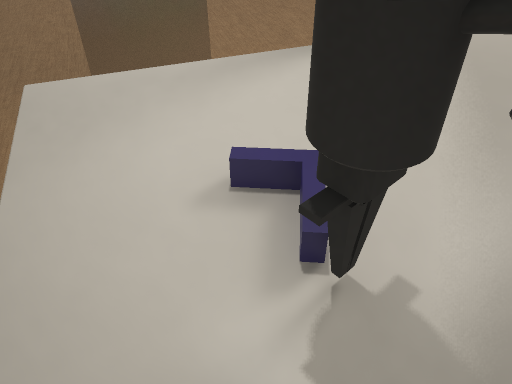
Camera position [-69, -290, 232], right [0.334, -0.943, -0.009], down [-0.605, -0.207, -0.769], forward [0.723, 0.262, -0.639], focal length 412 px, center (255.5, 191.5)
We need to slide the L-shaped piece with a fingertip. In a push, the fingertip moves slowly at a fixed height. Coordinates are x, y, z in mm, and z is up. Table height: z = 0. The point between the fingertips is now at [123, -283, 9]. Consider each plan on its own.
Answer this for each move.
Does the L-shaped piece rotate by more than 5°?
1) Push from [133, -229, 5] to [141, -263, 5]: Yes
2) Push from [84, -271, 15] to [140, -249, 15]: No
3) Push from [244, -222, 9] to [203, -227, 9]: No
